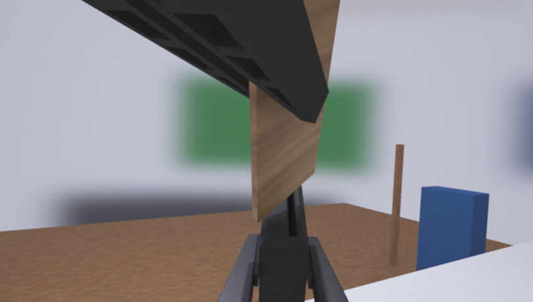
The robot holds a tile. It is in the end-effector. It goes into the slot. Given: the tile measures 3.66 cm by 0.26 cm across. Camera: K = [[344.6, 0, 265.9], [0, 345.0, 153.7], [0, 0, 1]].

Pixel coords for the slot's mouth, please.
(291, 207)
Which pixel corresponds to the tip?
(285, 195)
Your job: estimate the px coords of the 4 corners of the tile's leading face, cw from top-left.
(252, 220), (309, 170), (314, 173), (257, 224)
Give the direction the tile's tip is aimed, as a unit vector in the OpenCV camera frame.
[-0.01, 0.74, 0.67]
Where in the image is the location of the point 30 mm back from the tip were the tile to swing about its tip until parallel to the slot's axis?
(288, 125)
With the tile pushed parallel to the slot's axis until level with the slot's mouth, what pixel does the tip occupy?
(285, 205)
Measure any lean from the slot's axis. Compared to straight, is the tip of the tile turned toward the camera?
No
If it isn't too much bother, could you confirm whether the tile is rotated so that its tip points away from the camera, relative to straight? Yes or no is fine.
Yes
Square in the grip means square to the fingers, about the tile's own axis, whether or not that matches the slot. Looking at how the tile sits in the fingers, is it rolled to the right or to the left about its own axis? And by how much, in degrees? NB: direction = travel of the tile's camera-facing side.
left, 2 degrees
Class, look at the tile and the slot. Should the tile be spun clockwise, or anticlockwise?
anticlockwise
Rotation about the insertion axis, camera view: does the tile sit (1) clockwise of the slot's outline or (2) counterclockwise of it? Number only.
1
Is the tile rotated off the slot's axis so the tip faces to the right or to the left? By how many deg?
left, 1 degree
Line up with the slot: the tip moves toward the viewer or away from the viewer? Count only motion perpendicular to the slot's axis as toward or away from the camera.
toward
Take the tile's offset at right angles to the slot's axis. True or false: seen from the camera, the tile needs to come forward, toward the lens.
True
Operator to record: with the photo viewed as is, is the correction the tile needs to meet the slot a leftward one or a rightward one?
Rightward
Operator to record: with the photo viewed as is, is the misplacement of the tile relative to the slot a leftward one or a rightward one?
Leftward
